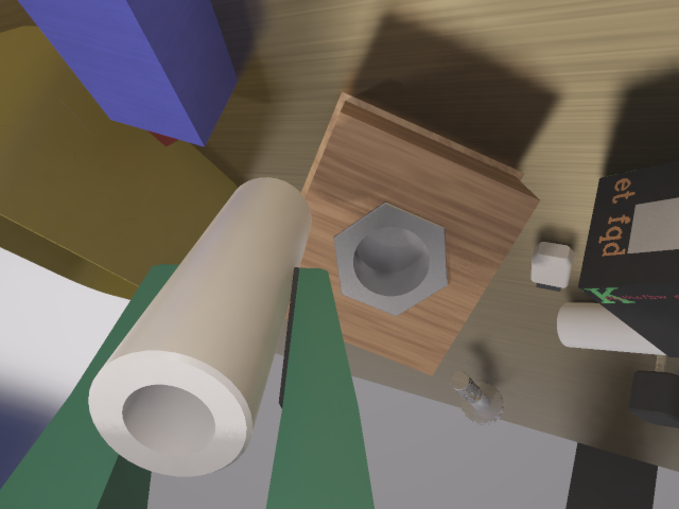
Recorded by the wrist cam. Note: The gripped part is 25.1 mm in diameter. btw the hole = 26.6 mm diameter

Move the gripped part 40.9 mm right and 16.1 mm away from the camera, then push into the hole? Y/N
No. Swing the gripped part's rear end 3° toward the camera, pivoting on its tip. Then make that move, and slide it straight in.
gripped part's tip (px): (269, 218)
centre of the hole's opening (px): (391, 262)
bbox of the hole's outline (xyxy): [353, 226, 429, 296]
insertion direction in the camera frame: [0.06, -0.40, 0.92]
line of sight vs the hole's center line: 24°
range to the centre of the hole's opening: 17.7 cm
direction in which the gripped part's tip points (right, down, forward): [0.06, -0.44, 0.90]
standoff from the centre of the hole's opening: 21.3 mm
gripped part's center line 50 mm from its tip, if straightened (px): (223, 299)
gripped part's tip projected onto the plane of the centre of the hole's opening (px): (281, 197)
